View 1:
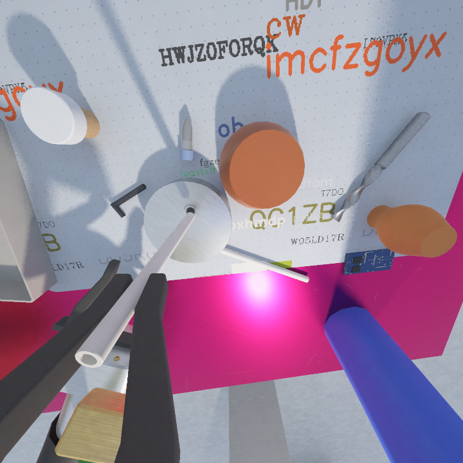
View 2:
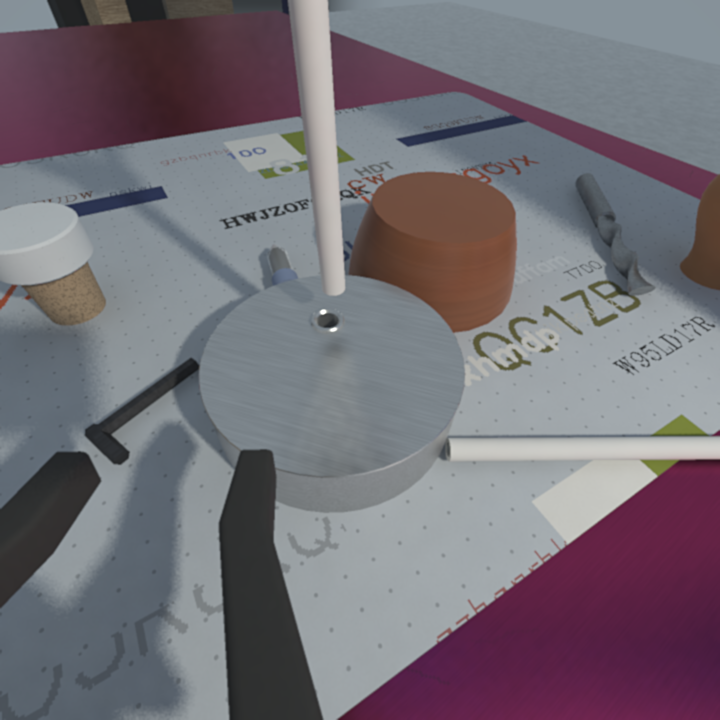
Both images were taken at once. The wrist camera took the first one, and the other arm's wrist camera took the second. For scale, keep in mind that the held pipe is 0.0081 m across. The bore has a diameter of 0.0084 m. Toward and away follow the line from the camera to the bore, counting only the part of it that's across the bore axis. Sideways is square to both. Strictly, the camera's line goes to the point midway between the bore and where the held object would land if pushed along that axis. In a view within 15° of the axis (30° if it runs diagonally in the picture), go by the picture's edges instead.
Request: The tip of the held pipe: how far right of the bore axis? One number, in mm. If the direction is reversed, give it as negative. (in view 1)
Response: +2.4
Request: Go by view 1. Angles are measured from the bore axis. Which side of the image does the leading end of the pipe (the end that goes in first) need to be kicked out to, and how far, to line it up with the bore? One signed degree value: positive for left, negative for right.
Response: 3°
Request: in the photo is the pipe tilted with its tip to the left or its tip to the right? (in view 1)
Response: right
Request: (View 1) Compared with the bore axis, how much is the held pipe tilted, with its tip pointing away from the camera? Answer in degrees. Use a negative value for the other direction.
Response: -2
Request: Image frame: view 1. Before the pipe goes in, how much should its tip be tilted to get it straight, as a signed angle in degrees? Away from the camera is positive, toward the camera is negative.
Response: +2°
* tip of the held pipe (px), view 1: (190, 216)
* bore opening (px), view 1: (190, 211)
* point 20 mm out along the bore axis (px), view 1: (186, 218)
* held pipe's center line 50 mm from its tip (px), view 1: (173, 239)
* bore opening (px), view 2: (327, 318)
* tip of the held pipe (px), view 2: (333, 287)
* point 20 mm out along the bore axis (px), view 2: (325, 275)
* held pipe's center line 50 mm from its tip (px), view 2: (320, 135)
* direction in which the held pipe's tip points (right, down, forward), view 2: [0.02, 0.64, 0.77]
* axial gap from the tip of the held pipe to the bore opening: 14.0 mm
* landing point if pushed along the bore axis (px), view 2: (334, 317)
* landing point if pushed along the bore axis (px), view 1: (192, 211)
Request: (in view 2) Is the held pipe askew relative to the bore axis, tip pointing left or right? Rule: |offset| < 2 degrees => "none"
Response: right
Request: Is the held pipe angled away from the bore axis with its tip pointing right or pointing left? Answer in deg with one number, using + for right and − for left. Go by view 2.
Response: +3
